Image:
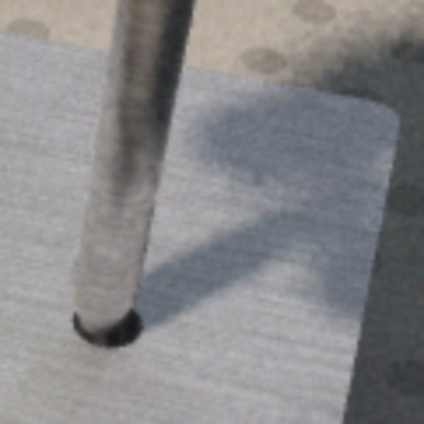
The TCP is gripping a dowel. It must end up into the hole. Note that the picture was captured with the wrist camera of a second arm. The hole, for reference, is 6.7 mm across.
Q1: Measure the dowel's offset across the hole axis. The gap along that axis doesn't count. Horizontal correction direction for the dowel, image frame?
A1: right
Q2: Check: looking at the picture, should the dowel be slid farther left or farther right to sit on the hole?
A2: Farther right
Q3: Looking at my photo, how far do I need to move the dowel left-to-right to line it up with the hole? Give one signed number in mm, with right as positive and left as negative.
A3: +0.9 mm
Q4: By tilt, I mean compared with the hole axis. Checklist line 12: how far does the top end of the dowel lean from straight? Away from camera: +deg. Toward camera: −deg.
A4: 5°
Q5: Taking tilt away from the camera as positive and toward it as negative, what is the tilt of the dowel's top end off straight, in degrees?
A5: +5°
